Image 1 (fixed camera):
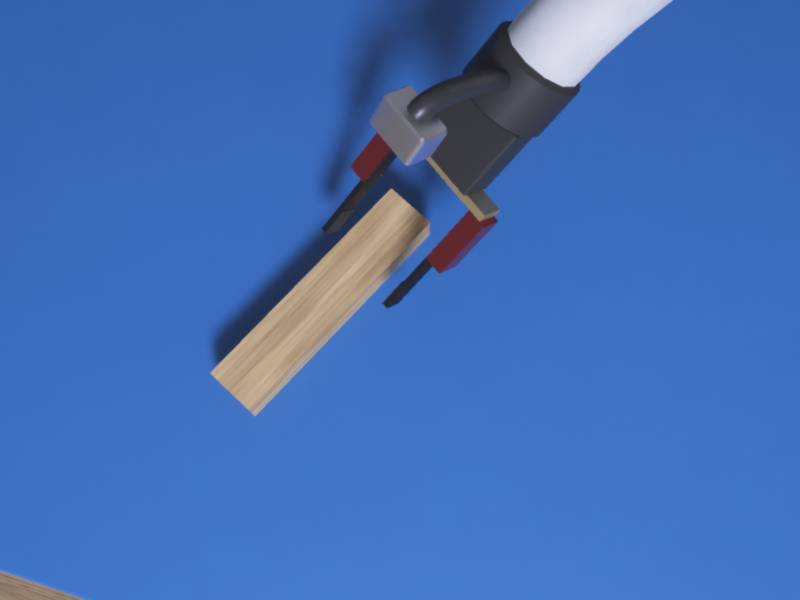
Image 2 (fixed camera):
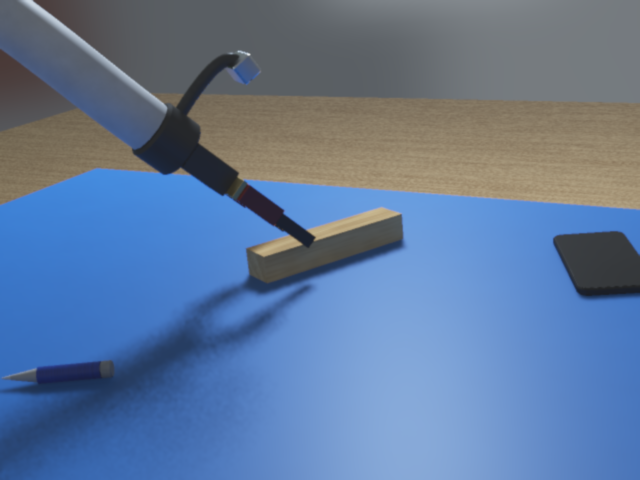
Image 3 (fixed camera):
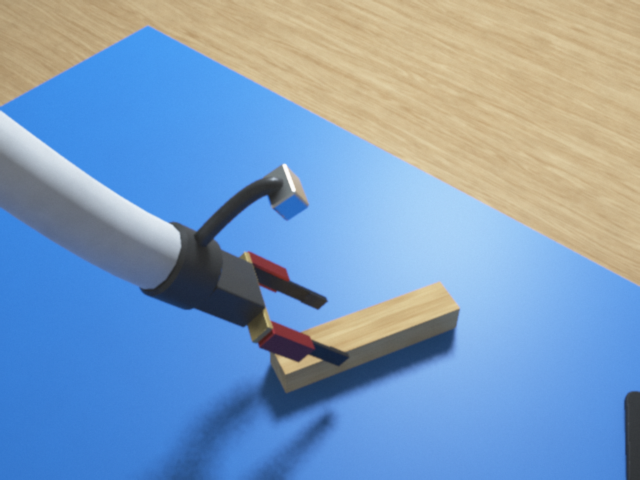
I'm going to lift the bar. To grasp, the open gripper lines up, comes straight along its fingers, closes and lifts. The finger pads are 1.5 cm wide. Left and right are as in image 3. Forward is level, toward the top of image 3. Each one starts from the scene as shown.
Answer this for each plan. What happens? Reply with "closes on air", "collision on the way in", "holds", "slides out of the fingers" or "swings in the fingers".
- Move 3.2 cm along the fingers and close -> holds
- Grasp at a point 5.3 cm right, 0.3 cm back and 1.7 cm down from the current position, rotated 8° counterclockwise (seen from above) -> collision on the way in
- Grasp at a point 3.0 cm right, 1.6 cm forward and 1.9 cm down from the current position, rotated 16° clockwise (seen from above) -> collision on the way in
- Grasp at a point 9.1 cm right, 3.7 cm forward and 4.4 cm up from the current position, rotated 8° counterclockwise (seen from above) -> closes on air
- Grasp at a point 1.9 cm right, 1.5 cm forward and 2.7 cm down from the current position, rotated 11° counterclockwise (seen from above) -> holds
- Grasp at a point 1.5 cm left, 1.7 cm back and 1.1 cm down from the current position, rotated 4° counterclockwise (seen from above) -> holds
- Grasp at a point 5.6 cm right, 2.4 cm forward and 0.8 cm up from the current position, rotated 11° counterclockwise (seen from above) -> closes on air
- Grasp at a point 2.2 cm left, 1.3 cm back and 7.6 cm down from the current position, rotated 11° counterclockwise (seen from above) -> collision on the way in
